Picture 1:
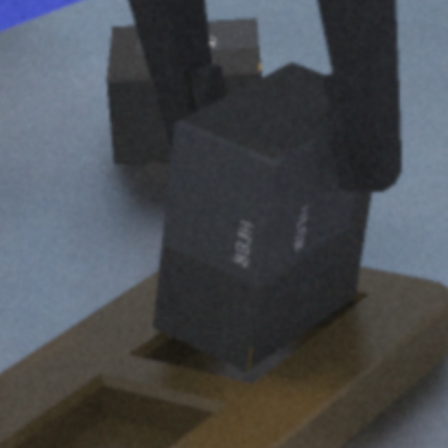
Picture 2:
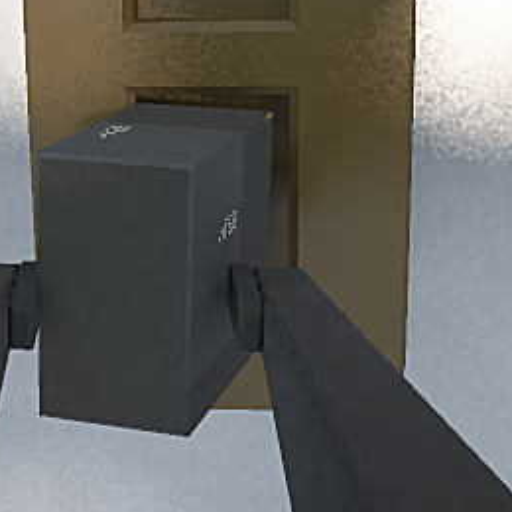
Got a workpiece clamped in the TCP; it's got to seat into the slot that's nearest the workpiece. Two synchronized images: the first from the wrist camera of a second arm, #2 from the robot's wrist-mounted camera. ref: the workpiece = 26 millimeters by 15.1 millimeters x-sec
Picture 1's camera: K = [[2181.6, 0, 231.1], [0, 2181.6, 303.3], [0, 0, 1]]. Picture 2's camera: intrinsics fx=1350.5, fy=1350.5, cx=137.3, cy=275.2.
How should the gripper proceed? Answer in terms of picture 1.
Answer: Swing the workpiece's tail end 9 degrees to the left and 7 degrees away from the viewer, pivoting on its leading end. Twist it 2 degrees anticlockwise, as seen from its tail end. Then slide it straight in.
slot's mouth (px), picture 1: [251, 323]
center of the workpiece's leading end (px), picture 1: [255, 314]
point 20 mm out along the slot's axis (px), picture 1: [243, 184]
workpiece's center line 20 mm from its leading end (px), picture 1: [273, 182]
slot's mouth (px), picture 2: [212, 219]
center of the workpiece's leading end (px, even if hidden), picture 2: [203, 221]
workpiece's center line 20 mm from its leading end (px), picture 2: [148, 267]
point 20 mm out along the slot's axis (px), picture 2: [198, 267]
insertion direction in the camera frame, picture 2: [0.12, -0.28, 0.95]
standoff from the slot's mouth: 1.6 mm
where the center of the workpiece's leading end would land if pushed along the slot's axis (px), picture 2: [205, 218]
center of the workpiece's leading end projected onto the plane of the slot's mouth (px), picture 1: [256, 325]
